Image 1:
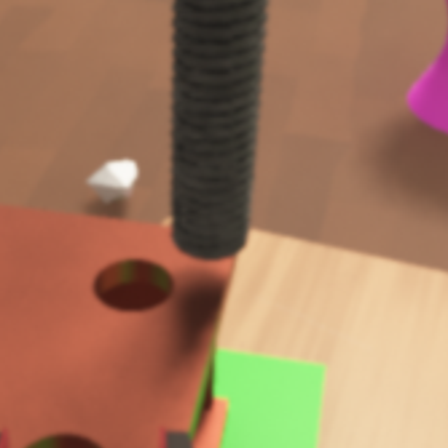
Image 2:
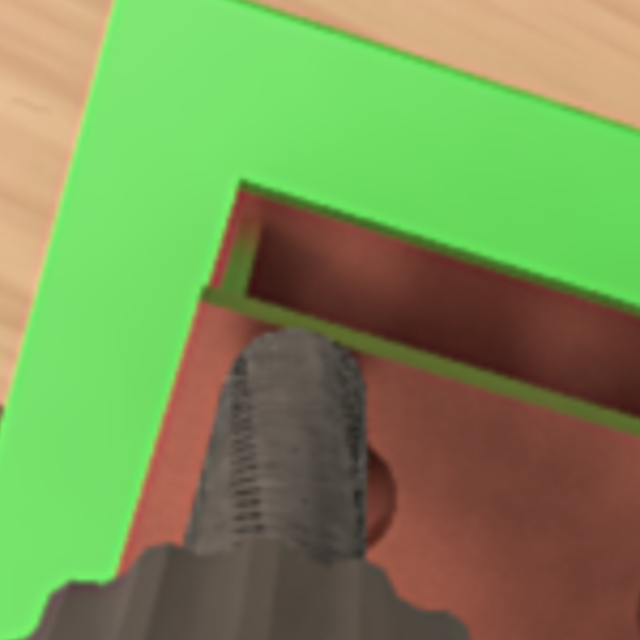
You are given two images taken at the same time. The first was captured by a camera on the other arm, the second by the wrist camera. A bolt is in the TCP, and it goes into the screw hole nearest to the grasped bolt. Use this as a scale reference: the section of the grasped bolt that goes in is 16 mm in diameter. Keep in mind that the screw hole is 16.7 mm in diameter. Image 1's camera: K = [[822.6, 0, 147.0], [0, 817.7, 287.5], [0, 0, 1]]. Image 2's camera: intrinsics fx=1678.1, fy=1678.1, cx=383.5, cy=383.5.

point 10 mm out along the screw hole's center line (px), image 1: (131, 246)

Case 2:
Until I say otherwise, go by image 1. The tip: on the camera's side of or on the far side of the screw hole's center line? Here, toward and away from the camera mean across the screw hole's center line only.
far side

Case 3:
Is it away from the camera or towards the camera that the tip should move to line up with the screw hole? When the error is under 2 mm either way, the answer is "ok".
towards
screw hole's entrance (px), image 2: (325, 498)
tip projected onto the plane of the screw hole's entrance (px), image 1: (208, 269)
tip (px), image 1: (209, 238)
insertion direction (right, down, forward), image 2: [0.00, -0.34, 0.94]
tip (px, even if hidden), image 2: (294, 395)
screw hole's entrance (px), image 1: (133, 284)
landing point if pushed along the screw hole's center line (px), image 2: (298, 369)
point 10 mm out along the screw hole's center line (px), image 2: (323, 534)
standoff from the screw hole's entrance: 8.4 mm
